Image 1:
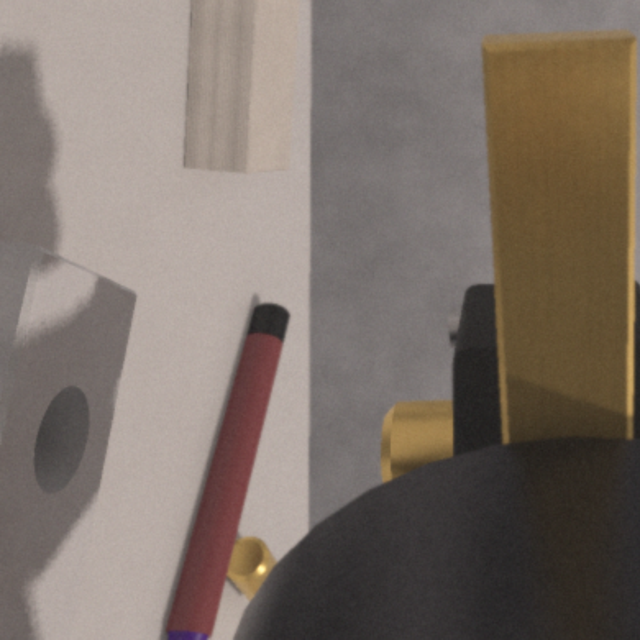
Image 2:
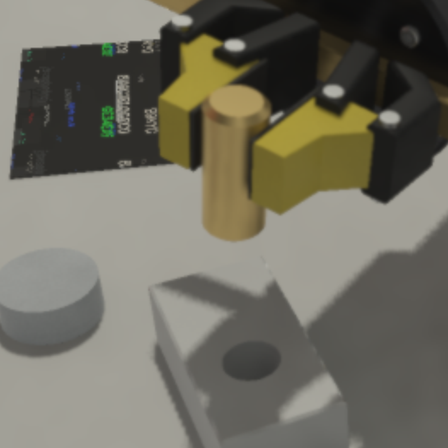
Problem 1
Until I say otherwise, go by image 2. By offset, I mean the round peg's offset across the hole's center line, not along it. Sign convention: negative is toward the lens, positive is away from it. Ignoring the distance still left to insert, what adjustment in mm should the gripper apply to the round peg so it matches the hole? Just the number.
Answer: 2

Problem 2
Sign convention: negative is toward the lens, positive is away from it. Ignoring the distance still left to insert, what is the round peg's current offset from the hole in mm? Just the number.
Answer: -2

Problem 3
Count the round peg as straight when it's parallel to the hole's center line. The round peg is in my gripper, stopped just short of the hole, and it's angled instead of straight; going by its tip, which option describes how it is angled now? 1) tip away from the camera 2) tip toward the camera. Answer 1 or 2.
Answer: 1

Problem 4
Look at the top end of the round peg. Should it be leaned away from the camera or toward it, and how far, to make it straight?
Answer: Away from the camera, 5 degrees

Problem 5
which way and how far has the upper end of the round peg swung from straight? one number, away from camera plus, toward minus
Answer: -5°

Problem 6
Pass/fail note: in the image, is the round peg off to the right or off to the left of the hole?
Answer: Off to the left

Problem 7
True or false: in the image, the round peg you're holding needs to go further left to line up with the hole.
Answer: False

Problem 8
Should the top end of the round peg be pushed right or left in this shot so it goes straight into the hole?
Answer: Left.

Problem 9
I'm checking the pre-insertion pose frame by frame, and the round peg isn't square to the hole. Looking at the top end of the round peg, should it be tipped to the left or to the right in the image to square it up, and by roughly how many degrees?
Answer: To the left, about 6°
